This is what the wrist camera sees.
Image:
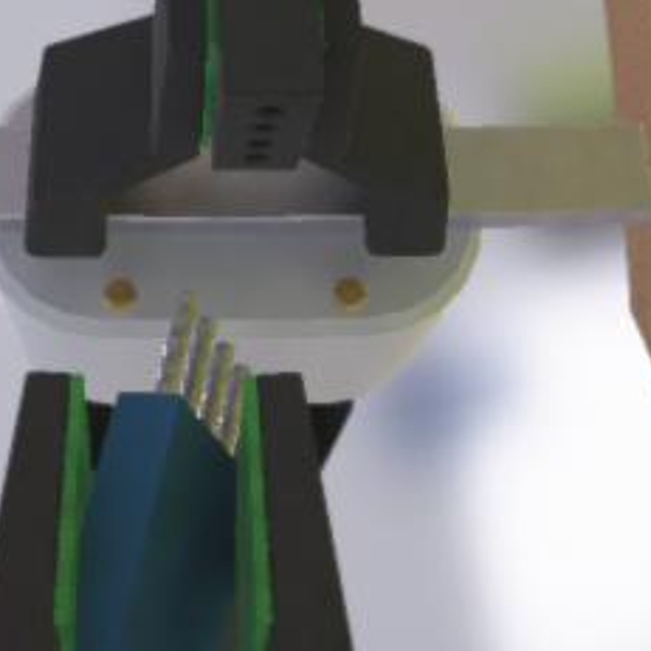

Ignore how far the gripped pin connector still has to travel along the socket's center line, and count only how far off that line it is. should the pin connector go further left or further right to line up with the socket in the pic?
further right
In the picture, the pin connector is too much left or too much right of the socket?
Too much left
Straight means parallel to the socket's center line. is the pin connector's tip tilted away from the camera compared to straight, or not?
yes
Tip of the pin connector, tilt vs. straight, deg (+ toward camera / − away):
-18°
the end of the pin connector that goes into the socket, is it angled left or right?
right
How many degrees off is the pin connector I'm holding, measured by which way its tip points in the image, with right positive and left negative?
11°
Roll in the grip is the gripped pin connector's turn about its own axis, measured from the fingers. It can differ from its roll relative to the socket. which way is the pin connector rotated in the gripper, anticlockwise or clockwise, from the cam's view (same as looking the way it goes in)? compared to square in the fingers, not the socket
anticlockwise
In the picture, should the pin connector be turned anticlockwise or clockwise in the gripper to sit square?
clockwise
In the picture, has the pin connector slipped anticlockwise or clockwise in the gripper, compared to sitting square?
anticlockwise
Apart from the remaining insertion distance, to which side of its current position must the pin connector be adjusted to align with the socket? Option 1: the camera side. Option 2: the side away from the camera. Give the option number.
2
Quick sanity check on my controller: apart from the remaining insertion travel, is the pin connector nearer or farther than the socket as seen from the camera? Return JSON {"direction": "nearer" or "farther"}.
{"direction": "nearer"}
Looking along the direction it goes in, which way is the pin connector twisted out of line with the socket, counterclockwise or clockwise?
It's twisted 24° counterclockwise out of line.
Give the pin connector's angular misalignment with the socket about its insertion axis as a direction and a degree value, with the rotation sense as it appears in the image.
anticlockwise 24 deg
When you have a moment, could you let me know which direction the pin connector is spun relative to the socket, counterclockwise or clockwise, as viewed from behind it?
Counterclockwise
